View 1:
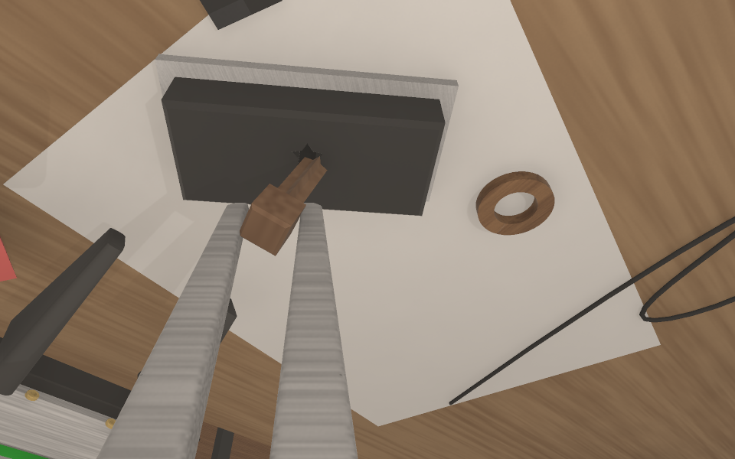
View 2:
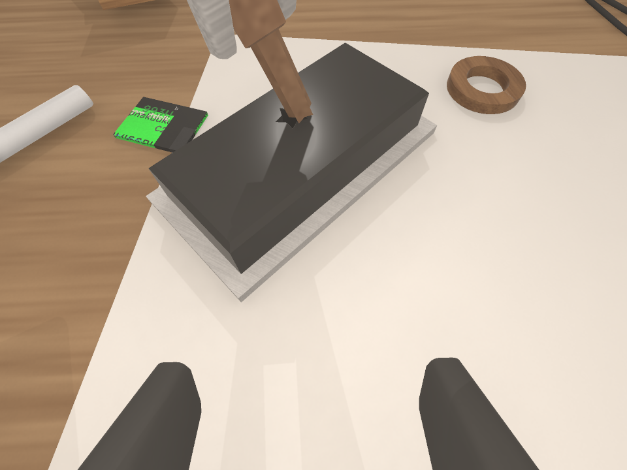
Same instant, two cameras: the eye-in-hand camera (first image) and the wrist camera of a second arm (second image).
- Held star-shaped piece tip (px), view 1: [314, 166]
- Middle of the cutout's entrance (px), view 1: [307, 157]
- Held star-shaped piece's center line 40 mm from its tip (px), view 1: [270, 222]
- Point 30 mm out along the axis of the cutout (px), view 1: [299, 214]
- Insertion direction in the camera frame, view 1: [-0.01, -0.69, 0.72]
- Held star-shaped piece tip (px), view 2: [301, 112]
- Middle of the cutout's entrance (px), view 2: [290, 116]
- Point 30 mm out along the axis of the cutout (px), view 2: [283, 29]
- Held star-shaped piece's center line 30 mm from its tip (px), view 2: [261, 31]
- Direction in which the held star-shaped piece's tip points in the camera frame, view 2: [0.33, 0.41, 0.85]
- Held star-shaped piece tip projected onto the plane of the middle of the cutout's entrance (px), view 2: [301, 116]
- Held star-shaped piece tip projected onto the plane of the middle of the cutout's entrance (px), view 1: [314, 163]
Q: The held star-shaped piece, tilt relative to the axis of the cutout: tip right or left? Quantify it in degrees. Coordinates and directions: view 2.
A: Right, 19°
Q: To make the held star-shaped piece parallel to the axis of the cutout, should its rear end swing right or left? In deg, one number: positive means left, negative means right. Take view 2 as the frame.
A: -19
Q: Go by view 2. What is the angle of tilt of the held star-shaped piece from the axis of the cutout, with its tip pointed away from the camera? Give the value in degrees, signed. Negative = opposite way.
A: +1
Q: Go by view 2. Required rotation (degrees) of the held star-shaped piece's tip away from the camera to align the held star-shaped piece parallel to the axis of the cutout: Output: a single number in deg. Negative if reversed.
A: -1
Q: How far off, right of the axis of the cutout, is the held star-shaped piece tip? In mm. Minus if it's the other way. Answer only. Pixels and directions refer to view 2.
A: +3.8
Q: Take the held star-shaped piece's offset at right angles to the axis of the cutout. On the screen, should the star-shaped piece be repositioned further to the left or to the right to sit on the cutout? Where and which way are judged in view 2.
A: It should be repositioned further to the left.
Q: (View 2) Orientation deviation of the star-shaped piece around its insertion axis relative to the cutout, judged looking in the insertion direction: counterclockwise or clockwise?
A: clockwise
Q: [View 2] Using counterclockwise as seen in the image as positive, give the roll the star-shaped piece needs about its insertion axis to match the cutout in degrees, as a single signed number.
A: 21
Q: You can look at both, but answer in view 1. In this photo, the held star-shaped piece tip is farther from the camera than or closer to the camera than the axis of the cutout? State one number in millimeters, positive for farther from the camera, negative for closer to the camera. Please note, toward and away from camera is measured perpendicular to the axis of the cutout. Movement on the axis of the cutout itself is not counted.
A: +2.5
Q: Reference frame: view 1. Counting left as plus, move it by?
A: 2.9 mm
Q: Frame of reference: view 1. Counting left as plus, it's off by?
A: -2.9 mm
